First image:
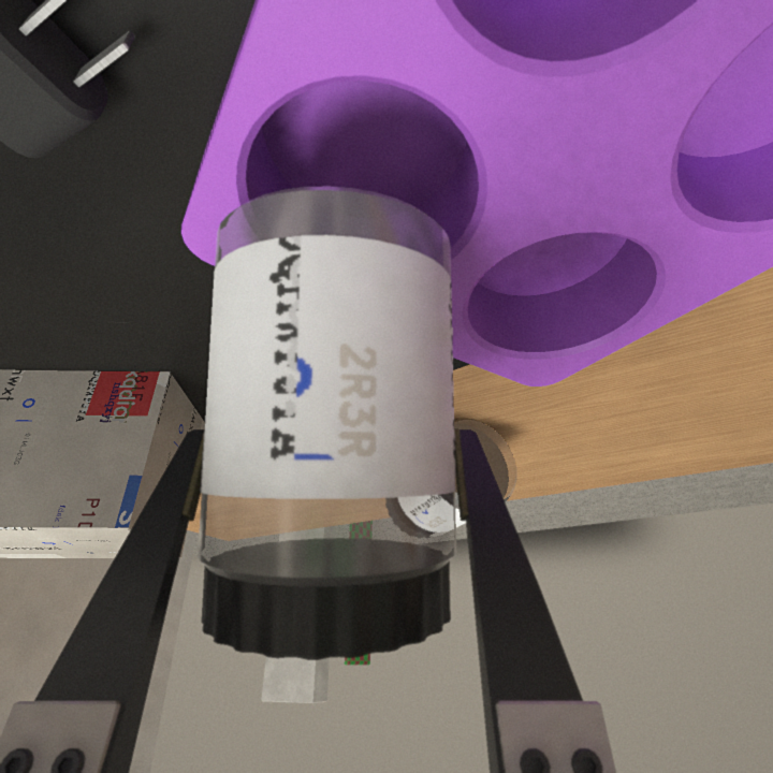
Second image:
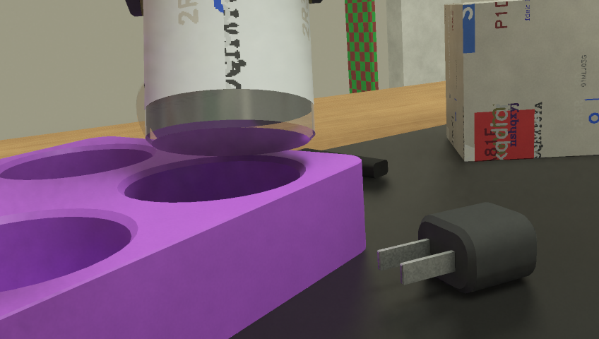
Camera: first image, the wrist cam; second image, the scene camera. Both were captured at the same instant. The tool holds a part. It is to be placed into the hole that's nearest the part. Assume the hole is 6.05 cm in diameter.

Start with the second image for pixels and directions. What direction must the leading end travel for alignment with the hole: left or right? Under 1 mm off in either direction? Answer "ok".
left
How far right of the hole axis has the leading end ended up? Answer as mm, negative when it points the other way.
7.5
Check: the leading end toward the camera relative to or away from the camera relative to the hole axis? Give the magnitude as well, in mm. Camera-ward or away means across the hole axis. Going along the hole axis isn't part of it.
away, 3.0 mm
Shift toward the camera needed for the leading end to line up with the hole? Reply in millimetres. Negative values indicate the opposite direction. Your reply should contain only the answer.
3.0
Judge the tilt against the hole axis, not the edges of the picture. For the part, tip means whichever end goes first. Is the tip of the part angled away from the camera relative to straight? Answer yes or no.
no
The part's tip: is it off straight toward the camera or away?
Toward, by 21°.
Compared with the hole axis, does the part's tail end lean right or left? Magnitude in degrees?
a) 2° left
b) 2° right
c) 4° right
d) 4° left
c
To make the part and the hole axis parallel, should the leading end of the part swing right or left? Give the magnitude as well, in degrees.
right, 4°
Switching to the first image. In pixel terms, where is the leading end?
(336, 245)
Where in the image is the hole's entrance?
(363, 205)
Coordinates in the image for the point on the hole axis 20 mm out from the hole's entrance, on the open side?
(361, 261)
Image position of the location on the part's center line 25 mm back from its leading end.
(334, 339)
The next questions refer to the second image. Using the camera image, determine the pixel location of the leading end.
(231, 143)
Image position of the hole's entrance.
(213, 175)
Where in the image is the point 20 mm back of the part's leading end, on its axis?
(229, 87)
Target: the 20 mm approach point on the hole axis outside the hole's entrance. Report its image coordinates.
(207, 118)
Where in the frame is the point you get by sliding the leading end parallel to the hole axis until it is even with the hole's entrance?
(234, 171)
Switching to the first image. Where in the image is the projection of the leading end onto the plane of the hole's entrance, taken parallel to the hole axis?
(338, 218)
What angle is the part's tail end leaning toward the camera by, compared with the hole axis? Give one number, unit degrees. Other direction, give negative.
-21
